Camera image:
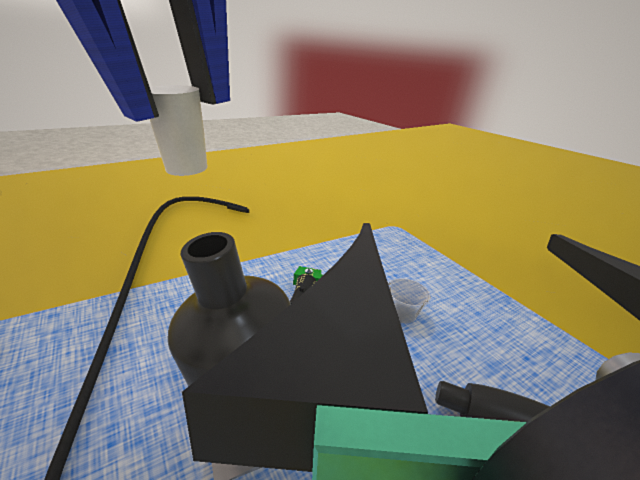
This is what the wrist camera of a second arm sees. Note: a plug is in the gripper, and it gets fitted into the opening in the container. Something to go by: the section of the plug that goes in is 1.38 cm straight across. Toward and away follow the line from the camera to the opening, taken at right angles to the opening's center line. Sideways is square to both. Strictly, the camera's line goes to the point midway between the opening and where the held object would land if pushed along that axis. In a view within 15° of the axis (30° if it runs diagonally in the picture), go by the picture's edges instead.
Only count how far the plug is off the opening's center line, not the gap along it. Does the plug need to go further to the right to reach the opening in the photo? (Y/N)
N

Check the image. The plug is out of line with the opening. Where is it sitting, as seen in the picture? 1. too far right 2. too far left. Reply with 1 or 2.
1

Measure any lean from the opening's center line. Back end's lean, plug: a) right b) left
a

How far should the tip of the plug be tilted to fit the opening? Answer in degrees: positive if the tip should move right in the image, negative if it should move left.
+6°

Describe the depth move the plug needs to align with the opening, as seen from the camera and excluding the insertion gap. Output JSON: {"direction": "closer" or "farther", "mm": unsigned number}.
{"direction": "farther", "mm": 4}
